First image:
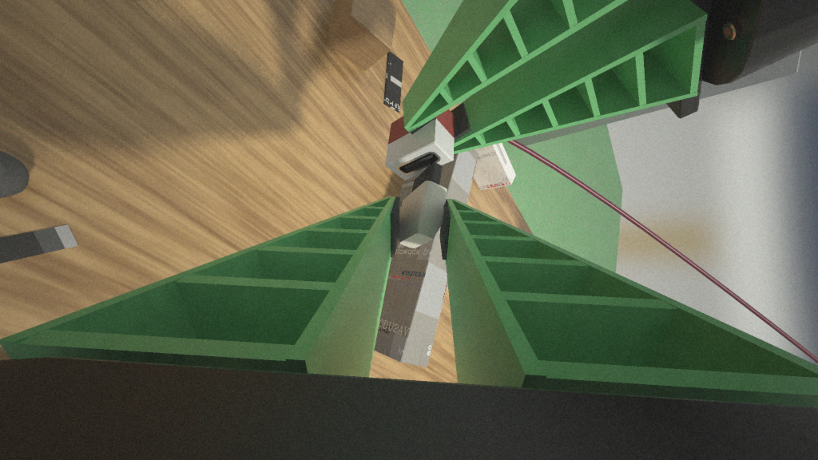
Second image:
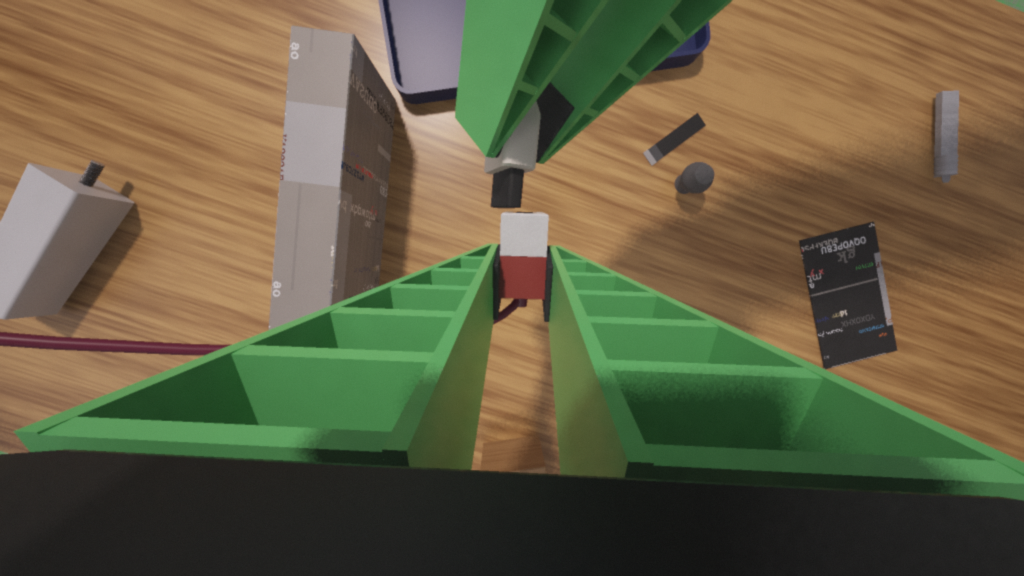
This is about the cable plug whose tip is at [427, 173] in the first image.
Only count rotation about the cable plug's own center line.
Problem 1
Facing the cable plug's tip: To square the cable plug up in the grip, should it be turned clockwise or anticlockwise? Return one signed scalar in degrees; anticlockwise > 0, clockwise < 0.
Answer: -28.9
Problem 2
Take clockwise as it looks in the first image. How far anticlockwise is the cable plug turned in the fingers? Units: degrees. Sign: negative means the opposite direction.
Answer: -28.9
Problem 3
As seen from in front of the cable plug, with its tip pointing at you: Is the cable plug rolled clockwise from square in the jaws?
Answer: no
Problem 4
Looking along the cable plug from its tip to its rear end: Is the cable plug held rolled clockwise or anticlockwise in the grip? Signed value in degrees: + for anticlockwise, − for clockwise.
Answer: 28.9
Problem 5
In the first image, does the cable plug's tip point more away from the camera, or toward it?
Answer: away
